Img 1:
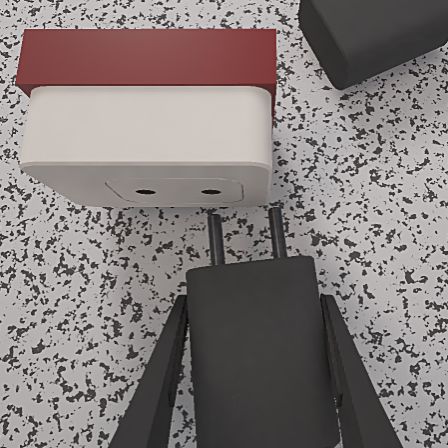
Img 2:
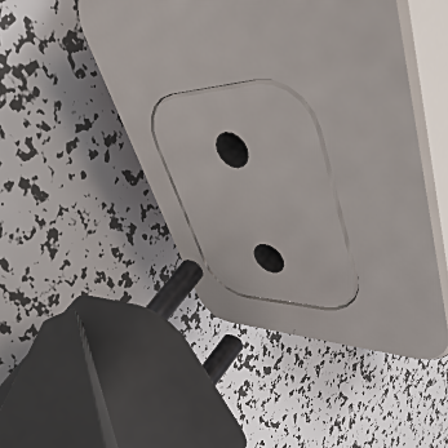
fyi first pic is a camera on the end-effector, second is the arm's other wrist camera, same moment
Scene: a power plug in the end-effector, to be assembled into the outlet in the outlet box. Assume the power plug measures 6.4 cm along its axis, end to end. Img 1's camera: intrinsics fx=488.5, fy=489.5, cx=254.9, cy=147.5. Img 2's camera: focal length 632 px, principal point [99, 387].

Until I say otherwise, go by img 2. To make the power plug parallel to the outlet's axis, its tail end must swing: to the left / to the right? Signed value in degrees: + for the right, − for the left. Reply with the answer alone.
-5
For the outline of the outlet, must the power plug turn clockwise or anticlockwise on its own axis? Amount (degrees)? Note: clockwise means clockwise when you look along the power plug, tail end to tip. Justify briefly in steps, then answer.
Across its tip, its midline runs from [189, 258] to [239, 347]
Matched to the outlet, that would run from [189, 258] to [239, 347]
So it's rolled about 0°
Final answer: 0 degrees
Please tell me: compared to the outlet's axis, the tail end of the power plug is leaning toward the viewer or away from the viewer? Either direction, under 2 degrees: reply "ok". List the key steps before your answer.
If it were straight, the power plug would be seen about 58° from end-on
It's seen about 62° from end-on
Its tail end leans 62 - 58 = 4° away from the viewer, so its tip points toward the viewer
Final answer: Away
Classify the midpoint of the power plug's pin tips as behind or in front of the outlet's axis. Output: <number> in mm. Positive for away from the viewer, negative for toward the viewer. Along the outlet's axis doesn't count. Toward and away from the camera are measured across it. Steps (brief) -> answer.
Img 2: tip at [215, 305], outlet at [251, 207]
Img 1: tip at [244, 211], outlet at [178, 192]
Let g be the gap along the axis, d the offset away from img 2's camera, and s the offset to the right in img 2
s ≈ 7.1 mm
In img 2 it looks 16.1 mm out along the axis: 0.77 g + 0.64 d - 0.03 s = 16.1
In img 1 it looks 20.6 mm across the axis (right is positive): 0.73 d + 0.69 s = 20.6
Solving: g = 3.3 mm, d = 21.5 mm
Final answer: 21.5
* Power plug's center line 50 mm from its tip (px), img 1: [263, 387]
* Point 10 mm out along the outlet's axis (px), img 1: [176, 226]
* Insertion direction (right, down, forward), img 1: [0.00, -0.95, 0.32]
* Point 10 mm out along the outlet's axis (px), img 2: [211, 246]
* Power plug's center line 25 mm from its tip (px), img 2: [135, 409]
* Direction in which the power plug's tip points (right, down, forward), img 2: [0.60, -0.75, 0.27]
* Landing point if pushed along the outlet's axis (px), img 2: [225, 294]
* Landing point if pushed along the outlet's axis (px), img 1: [244, 201]
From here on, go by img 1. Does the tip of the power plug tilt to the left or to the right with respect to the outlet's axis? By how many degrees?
Left, 6 degrees
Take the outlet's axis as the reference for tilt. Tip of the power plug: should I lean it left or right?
Right.
